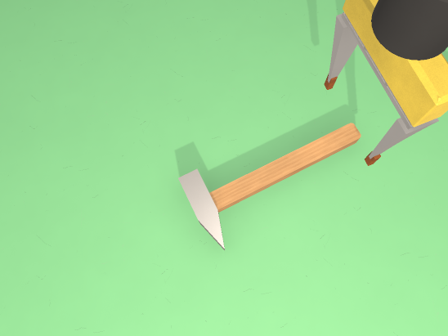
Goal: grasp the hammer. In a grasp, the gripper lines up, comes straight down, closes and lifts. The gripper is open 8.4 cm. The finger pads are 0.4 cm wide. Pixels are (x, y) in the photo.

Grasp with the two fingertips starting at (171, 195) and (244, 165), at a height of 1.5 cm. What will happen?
It's held firmly, and lifts cleanly.
